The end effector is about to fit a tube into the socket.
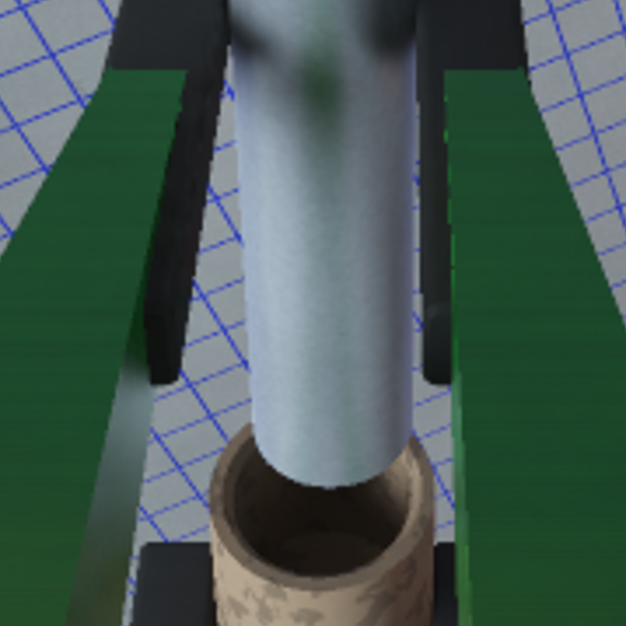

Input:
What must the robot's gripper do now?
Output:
Move the tube 1 mm left. Then slide it straight in.
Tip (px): [333, 418]
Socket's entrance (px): [322, 488]
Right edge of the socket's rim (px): [411, 483]
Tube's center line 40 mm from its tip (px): [325, 102]
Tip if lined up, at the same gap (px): [320, 425]
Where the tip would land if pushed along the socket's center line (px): [334, 481]
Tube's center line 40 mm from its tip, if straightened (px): [325, 102]
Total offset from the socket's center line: 1 mm
